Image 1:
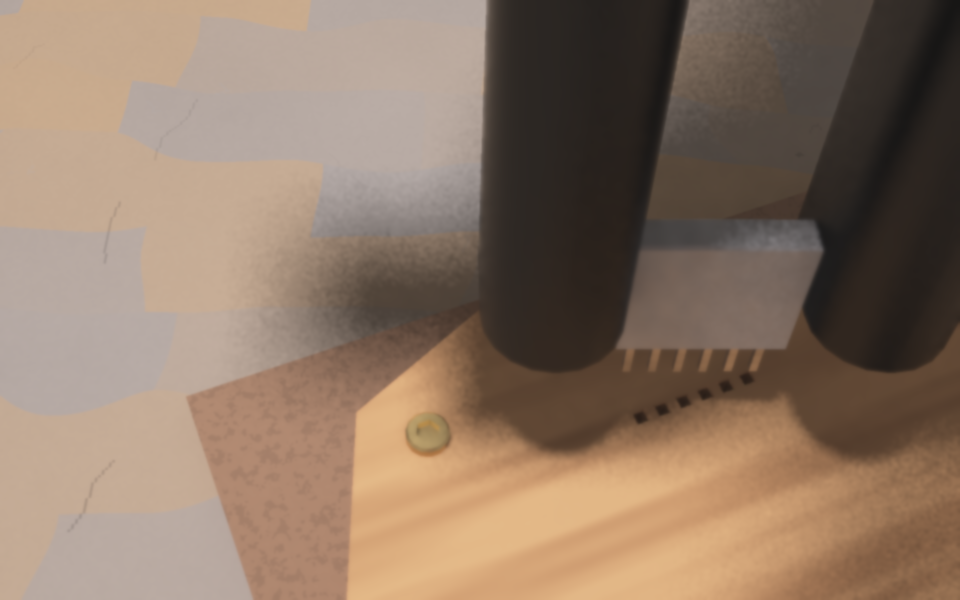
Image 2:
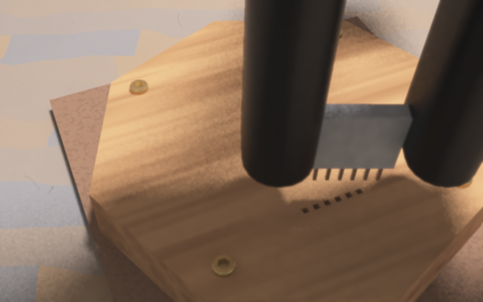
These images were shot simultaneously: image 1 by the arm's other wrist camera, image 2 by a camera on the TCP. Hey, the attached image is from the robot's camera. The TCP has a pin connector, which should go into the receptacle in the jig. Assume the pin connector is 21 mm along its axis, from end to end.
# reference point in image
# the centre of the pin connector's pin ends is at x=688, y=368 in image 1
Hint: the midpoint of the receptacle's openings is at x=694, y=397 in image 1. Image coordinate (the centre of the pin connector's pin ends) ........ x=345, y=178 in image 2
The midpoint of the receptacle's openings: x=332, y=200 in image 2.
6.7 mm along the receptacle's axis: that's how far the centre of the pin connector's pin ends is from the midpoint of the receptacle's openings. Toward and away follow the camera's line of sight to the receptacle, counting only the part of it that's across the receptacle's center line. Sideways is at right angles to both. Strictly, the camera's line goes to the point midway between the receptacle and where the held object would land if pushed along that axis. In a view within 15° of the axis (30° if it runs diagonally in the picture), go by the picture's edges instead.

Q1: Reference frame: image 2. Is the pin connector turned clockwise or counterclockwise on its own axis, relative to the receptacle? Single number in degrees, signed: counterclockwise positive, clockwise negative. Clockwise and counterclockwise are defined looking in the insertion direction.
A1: -22.2

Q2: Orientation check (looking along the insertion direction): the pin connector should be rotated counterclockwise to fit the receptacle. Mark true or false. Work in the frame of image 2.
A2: True

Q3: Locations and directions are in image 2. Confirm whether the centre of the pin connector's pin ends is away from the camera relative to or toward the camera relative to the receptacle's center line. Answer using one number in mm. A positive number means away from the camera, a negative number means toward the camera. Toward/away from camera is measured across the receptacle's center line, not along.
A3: +1

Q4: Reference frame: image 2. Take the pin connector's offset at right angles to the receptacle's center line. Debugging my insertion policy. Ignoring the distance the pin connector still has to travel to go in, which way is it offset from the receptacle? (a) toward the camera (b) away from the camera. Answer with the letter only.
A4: b
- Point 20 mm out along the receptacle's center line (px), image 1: x=738, y=295
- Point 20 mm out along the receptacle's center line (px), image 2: x=343, y=133
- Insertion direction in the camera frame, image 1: [-0.05, 0.52, 0.85]

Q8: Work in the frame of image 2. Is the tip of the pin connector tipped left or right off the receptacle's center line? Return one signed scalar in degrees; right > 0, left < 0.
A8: -2.9
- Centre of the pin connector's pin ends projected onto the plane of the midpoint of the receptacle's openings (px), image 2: x=341, y=199

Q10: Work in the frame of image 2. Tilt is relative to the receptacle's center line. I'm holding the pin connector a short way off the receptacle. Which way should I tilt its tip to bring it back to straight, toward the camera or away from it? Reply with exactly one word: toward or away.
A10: toward

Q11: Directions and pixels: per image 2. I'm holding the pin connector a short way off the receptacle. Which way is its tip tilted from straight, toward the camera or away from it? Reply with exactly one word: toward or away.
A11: away
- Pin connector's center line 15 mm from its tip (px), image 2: x=358, y=131
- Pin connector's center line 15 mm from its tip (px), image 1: x=715, y=274
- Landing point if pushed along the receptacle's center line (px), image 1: x=676, y=399

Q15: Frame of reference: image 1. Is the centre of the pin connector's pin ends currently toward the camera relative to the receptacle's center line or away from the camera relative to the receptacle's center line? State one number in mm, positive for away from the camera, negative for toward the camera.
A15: -1
